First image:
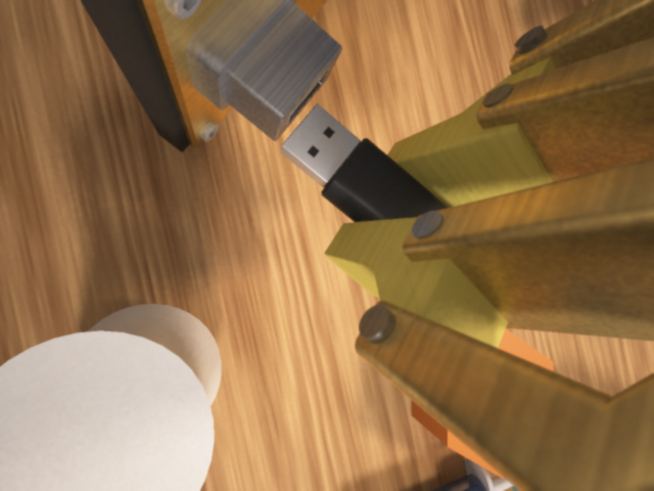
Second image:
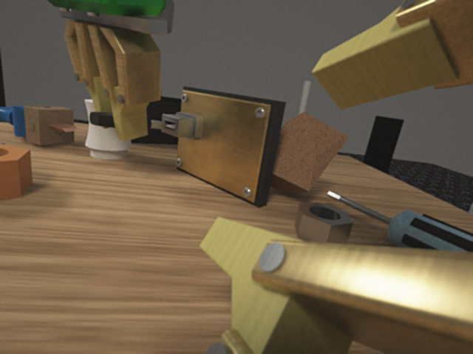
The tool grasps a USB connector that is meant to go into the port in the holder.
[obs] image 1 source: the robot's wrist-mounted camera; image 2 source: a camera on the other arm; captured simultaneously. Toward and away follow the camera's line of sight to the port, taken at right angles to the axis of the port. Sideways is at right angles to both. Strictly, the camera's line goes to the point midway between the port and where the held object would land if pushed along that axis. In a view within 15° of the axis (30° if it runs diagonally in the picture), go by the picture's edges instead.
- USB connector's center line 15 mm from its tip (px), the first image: (353, 174)
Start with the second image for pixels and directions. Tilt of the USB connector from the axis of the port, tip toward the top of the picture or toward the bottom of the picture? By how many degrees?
Down, 4 deg
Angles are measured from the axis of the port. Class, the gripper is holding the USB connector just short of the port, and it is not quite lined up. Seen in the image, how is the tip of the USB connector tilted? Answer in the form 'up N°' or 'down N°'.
down 4°
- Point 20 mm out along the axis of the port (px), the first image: (378, 159)
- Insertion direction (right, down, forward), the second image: [0.67, -0.12, 0.73]
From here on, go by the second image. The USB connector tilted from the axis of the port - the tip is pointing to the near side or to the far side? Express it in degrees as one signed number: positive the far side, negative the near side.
-1
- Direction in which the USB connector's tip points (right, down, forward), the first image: [-0.78, -0.62, -0.10]
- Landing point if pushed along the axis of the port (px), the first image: (289, 120)
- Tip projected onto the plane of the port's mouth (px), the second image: (164, 125)
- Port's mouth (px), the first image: (307, 97)
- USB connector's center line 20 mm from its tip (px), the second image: (134, 122)
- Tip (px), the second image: (161, 125)
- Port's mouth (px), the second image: (169, 125)
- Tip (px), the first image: (298, 128)
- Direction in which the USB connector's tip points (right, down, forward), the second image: [0.68, -0.05, 0.73]
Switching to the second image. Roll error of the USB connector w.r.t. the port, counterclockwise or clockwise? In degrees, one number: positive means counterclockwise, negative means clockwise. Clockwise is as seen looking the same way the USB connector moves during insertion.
+3
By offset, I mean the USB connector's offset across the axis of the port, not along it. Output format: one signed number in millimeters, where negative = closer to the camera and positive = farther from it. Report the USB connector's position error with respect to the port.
6.2
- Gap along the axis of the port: 2.3 mm
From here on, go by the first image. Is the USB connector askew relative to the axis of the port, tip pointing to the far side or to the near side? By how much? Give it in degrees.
Far side, 4 deg
